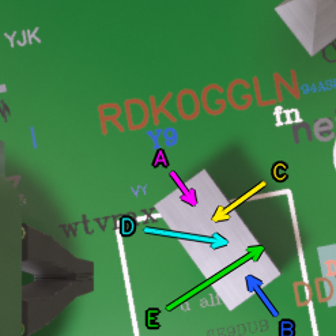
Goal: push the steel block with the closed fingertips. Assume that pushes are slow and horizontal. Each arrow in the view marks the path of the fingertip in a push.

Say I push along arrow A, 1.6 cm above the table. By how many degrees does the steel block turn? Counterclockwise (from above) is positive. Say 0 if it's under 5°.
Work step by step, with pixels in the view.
The push goes from (172, 173) to (193, 202).
In the view, it goes mostly down.
The center of mass is at (220, 240).
The push's line passes through the center of mass.
Pushing down, through the center of mass, slides it with almost no turn.
Answer: 0
